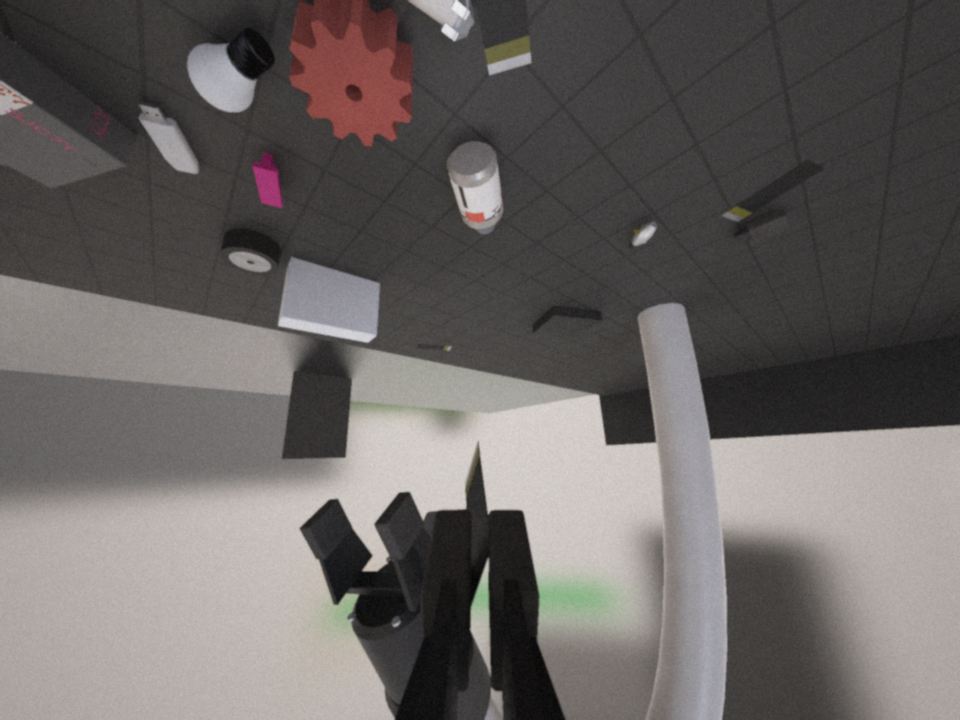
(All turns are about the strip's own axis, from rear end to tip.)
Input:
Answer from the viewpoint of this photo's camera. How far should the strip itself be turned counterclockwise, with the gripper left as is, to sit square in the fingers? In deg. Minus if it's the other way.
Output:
16

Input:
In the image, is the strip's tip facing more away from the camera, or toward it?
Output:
away

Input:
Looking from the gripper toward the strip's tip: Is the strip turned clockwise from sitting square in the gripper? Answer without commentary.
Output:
yes

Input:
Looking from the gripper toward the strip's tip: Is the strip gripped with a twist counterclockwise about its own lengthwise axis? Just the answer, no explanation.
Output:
no

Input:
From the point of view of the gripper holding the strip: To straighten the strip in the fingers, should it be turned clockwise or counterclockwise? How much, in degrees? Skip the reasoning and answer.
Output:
counterclockwise, 16°
